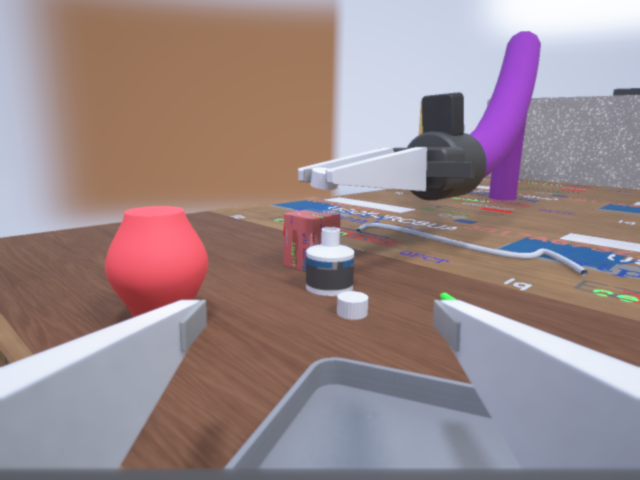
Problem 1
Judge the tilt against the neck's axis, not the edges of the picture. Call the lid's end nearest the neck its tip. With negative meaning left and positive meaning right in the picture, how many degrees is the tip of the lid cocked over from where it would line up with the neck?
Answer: -6°
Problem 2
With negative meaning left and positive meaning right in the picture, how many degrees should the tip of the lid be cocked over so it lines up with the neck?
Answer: 6°
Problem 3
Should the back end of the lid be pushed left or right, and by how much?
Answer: Left, 6°
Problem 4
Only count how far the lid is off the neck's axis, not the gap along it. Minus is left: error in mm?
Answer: -5.8 mm
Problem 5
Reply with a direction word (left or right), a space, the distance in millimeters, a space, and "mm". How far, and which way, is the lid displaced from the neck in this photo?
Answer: left 5.8 mm
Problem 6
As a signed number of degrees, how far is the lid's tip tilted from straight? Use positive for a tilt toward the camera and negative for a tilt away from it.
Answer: -6°
